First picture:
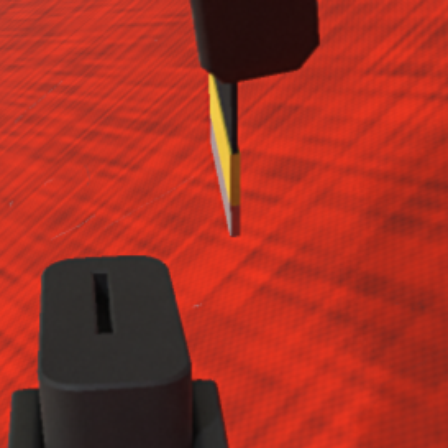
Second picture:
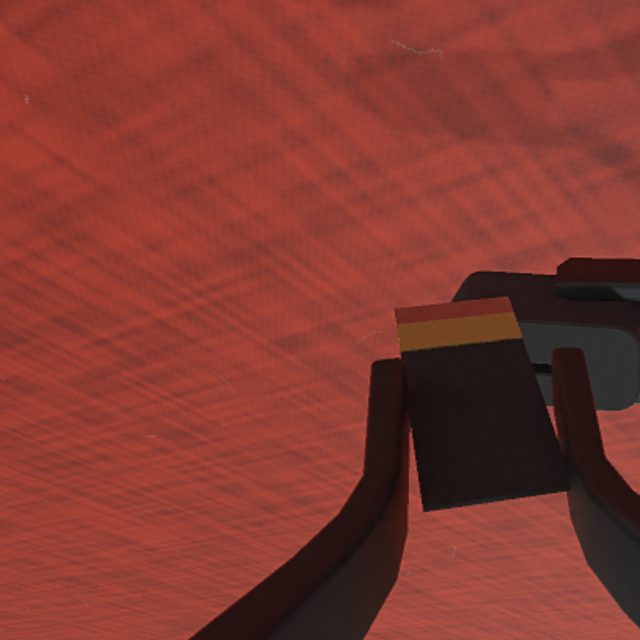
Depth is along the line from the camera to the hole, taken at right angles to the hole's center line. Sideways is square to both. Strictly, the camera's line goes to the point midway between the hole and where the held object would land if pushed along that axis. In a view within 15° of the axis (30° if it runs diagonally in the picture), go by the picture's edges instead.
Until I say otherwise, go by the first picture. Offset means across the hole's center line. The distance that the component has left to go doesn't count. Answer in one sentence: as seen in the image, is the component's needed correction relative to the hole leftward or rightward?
Its needed correction is leftward.
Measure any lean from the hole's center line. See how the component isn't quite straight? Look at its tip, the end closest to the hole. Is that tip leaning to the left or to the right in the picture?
Right
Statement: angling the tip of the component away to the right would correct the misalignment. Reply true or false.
false
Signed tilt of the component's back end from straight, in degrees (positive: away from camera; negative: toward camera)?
-22°
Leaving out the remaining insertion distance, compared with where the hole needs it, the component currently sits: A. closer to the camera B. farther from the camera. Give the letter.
B
